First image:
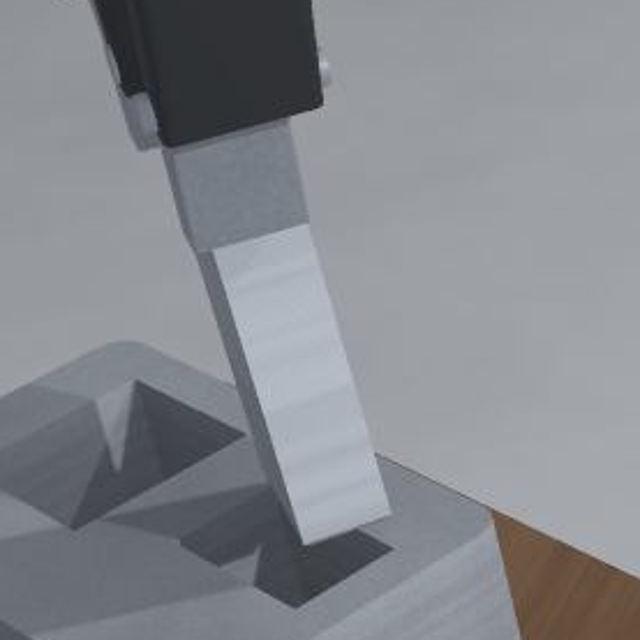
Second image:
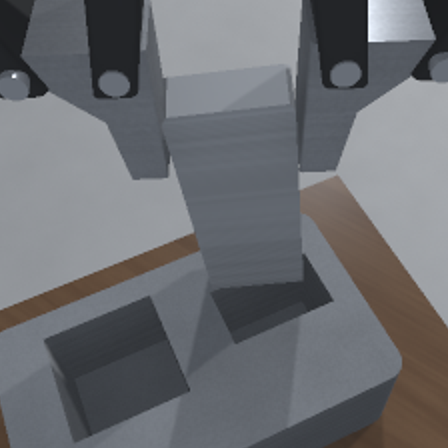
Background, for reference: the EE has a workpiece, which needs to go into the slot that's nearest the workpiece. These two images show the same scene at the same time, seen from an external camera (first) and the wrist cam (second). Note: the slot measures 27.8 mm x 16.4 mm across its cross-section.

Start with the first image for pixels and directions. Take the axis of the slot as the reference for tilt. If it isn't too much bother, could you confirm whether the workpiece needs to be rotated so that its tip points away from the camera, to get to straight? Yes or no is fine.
Yes
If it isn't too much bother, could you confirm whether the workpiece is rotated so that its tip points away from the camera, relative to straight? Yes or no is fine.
No
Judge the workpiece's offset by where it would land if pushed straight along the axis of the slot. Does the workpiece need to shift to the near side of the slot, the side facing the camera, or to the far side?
near
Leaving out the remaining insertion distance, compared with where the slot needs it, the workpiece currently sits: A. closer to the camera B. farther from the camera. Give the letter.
B
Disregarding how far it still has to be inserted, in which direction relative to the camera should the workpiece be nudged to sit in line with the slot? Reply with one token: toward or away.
toward
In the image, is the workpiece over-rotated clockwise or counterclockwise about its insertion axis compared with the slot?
clockwise
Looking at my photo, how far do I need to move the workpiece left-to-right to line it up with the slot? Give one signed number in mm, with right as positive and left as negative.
-7.3 mm
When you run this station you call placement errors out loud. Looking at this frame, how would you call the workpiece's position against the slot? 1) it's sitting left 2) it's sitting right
2
